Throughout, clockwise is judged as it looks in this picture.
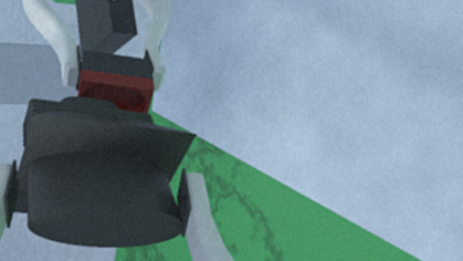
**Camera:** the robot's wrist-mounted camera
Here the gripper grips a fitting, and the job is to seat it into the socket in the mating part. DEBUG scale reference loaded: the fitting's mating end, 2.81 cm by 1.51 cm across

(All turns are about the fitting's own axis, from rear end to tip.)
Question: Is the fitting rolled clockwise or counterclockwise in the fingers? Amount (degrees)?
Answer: 15 degrees clockwise
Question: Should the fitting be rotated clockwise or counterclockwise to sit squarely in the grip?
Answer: counterclockwise
